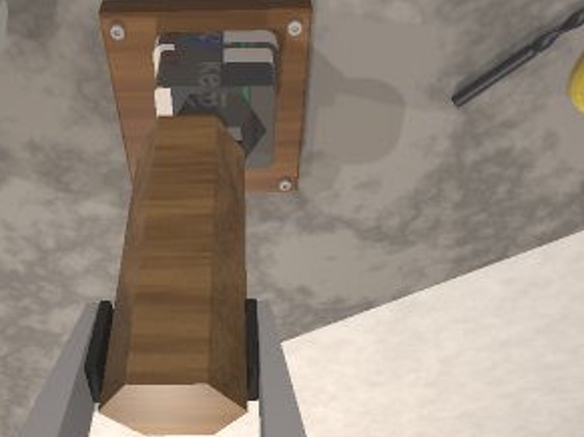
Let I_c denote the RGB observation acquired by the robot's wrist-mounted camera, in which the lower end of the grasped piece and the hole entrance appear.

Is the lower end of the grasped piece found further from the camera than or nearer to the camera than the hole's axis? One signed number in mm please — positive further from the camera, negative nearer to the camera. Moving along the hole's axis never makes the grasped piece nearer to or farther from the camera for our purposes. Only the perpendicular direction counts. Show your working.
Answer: Tip at (191, 152), hole at (217, 131)
Gap along the axis ≈ 21.7 mm
Pushed straight in, it lands at (193, 106)
Its miss has a component of 23.1 px nearer to the camera
Scale that way ≈ 2.74 px/mm
Offset = 23.1 / 2.74 = 8.4 mm
Answer: -8.4

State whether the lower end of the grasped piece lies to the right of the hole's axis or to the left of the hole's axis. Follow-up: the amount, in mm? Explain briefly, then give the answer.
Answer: Tip at (191, 152), hole at (217, 131)
Gap along the axis ≈ 21.7 mm
Pushed straight in, it lands at (193, 106)
Its miss has a component of 24.0 px to the left
Scale that way ≈ 3.28 px/mm
Offset = 24.0 / 3.28 = 7.3 mm
Answer: left, 7.3 mm

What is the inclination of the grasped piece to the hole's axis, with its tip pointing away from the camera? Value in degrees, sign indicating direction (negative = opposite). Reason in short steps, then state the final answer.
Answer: If it were straight, the grasped piece would be seen about 38° from end-on
It's seen about 43° from end-on
Its tail end leans 43 - 38 = 5° further from the camera, so its tip points nearer to the camera
Answer: -5

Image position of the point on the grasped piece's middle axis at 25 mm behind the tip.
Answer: (186, 221)

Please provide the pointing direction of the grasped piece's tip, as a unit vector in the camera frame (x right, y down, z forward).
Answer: [0.00, -0.79, 0.62]

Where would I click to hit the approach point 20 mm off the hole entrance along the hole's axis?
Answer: (216, 172)

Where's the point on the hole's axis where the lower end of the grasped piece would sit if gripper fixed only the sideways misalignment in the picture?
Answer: (216, 176)

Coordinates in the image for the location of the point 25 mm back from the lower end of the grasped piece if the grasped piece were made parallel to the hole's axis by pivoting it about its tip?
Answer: (187, 216)
